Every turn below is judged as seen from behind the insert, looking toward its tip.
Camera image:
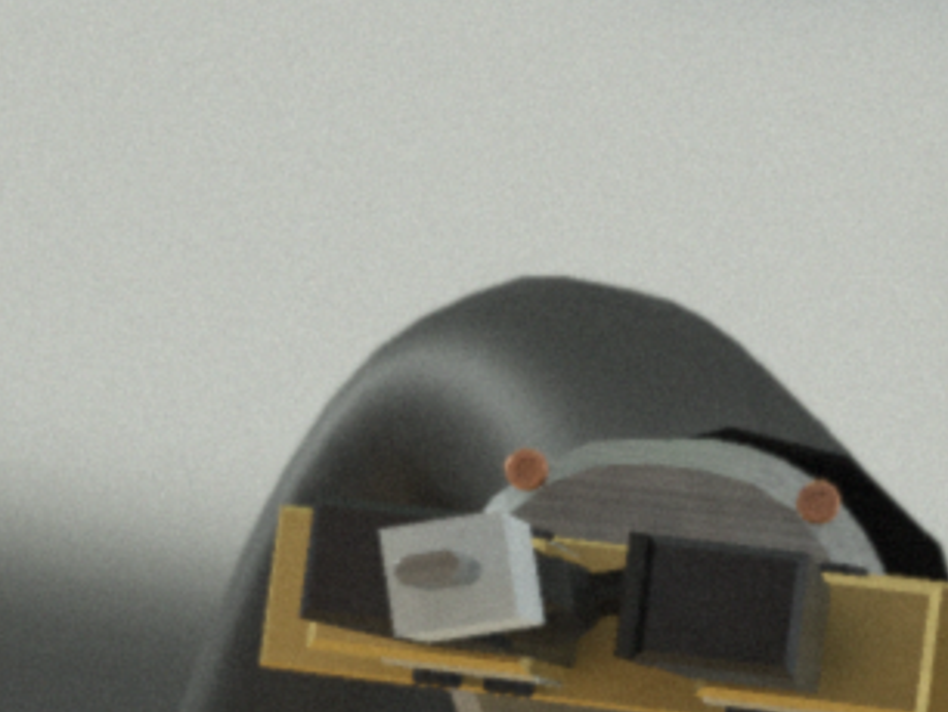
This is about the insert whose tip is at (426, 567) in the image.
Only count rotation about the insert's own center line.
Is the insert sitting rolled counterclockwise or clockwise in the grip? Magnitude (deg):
clockwise, 15.7°
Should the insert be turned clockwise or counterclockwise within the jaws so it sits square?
counterclockwise
